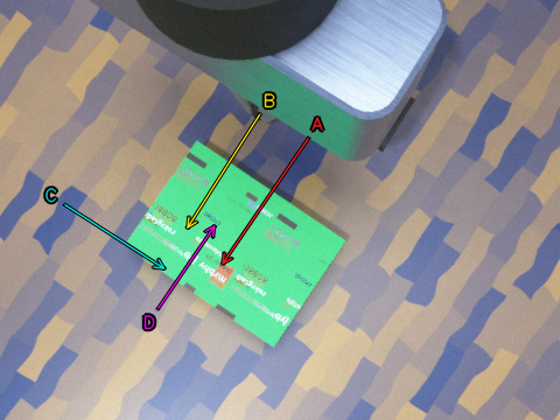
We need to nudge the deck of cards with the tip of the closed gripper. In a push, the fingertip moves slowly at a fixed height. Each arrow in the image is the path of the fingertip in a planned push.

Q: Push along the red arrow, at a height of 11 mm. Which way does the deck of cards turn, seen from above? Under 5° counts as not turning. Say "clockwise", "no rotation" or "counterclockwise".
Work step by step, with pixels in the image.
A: The push goes from (308, 137) to (222, 263).
In the image, it goes mostly down.
The center of mass is at (236, 245).
The push's line passes through the center of mass.
Pushing down, through the center of mass, slides it with almost no turn.
Answer: no rotation
